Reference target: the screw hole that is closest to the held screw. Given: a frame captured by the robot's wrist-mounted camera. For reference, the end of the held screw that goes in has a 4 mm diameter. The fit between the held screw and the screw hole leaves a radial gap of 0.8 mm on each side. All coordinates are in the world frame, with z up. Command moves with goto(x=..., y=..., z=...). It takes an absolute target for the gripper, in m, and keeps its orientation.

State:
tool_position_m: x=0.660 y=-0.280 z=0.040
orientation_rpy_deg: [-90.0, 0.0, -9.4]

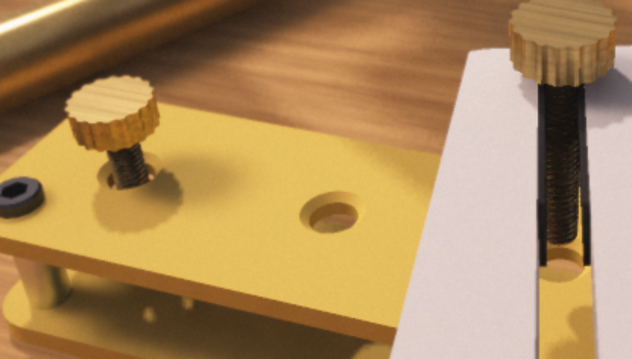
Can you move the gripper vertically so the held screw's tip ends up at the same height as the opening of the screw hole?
goto(x=0.660, y=-0.280, z=0.033)

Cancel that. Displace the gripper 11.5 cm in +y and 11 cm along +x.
goto(x=0.770, y=-0.165, z=0.040)
